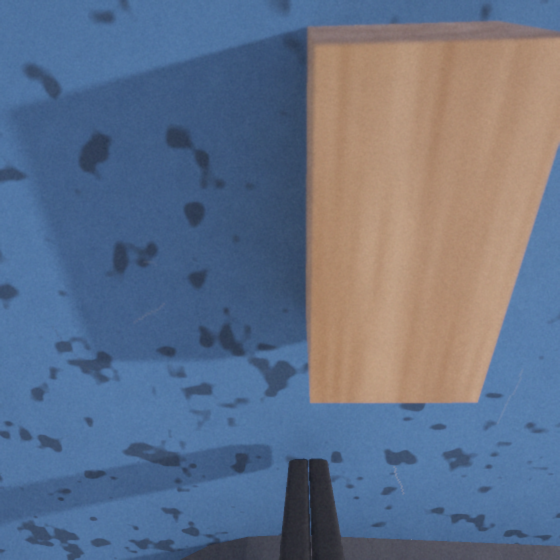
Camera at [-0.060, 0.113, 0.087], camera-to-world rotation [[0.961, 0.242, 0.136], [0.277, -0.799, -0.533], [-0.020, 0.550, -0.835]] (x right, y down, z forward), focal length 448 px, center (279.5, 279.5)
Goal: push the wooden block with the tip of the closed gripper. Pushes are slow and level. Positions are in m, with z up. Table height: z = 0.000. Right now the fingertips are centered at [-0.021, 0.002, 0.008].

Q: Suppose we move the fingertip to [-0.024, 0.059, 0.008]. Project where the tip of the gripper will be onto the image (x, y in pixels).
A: [377, 319]

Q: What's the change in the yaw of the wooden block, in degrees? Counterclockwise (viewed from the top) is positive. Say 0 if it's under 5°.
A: 0
